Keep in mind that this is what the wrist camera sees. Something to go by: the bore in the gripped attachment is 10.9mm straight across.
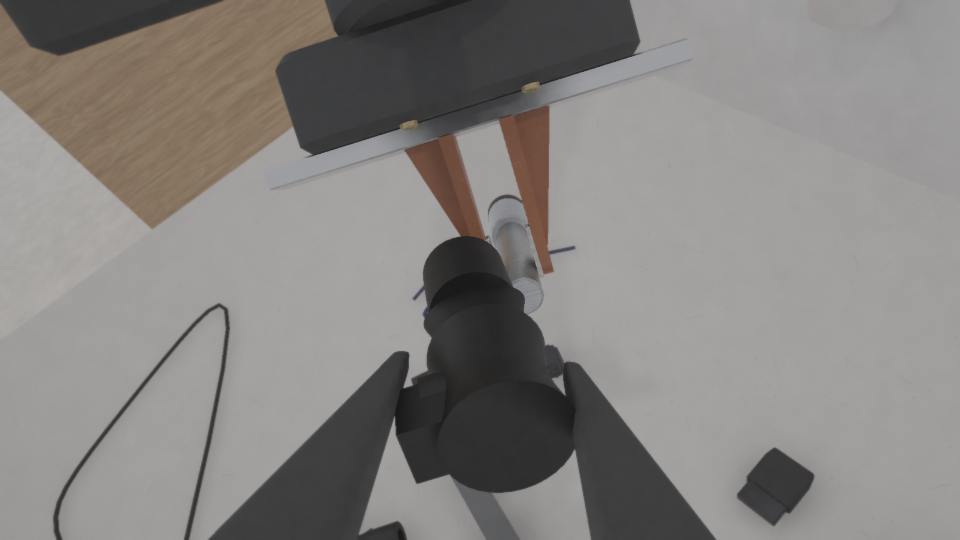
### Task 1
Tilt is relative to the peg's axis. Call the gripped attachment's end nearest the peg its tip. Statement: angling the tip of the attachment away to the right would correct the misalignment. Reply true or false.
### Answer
true

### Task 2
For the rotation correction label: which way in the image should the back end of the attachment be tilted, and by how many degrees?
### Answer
Left, 7.2°

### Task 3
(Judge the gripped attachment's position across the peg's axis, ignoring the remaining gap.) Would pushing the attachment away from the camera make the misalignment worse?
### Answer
No

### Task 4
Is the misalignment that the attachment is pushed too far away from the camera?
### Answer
No

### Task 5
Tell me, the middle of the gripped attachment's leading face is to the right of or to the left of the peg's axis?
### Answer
left

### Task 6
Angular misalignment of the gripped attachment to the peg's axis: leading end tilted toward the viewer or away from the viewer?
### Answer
toward

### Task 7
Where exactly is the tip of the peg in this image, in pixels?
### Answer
(524, 297)

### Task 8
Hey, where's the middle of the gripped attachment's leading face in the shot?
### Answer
(463, 272)

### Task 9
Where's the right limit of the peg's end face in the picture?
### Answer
(541, 295)

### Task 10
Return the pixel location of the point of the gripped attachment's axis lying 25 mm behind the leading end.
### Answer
(478, 325)

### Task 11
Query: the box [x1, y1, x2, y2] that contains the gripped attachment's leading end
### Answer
[422, 235, 503, 308]

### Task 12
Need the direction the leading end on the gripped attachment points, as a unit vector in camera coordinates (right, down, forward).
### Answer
[-0.15, -0.45, 0.88]

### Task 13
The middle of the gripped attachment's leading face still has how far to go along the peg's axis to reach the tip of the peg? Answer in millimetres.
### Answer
6.8 mm

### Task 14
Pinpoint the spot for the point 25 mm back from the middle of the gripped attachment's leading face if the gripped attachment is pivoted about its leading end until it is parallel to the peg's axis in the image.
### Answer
(461, 313)

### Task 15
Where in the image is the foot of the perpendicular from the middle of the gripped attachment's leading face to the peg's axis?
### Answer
(526, 307)

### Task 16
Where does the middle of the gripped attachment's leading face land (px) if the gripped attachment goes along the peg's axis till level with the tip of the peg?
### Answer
(463, 263)

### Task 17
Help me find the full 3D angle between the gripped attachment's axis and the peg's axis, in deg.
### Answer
10.8 deg
